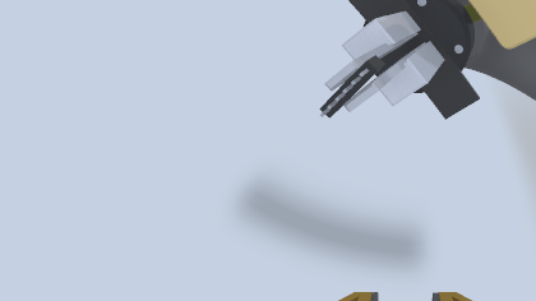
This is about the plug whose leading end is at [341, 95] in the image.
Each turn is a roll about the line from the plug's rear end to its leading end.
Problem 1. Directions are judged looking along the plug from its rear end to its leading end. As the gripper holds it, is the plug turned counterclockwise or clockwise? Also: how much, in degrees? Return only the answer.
clockwise, 7°
